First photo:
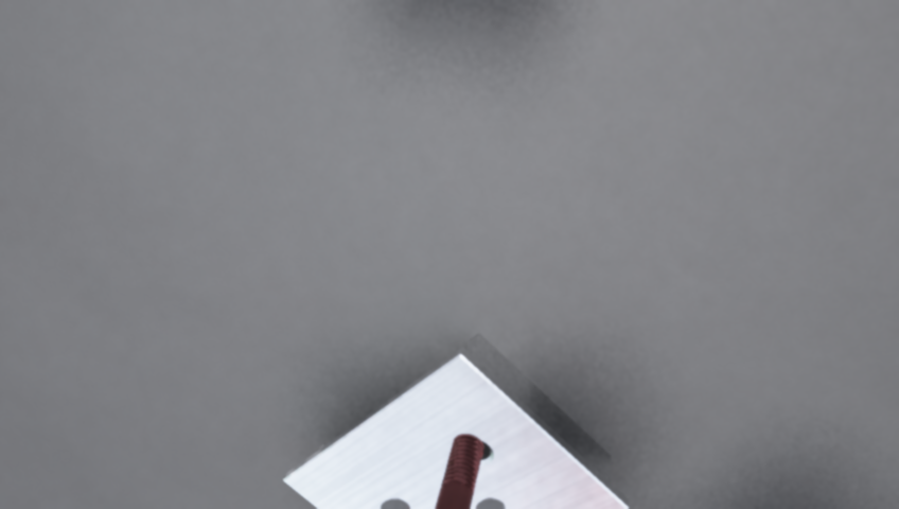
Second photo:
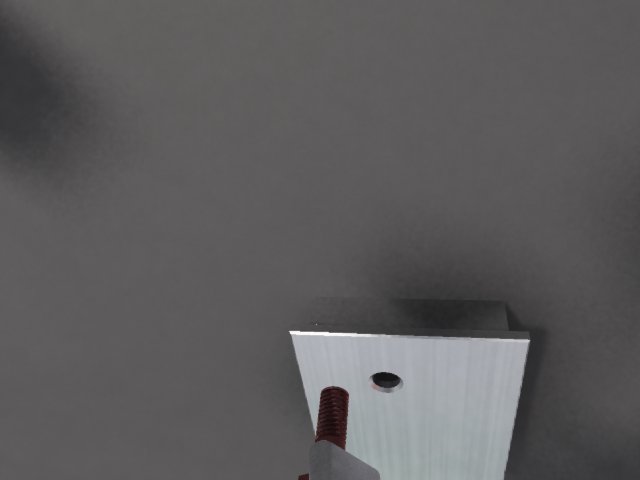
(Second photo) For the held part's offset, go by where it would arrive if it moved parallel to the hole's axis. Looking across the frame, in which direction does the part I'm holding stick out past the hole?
To the left.
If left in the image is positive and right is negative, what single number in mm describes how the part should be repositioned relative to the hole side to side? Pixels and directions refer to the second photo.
-10.6 mm
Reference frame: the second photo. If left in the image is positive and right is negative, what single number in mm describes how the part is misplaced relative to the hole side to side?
+10.6 mm
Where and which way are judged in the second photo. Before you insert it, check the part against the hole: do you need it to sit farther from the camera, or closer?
Farther
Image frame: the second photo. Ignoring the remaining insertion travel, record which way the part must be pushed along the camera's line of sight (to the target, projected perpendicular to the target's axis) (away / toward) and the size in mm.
Away, 9.6 mm
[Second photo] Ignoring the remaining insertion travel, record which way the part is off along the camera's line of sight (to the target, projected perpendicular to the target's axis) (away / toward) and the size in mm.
Toward, 9.6 mm
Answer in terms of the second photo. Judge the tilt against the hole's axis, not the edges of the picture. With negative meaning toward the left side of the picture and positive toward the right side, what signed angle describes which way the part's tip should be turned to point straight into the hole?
+3°
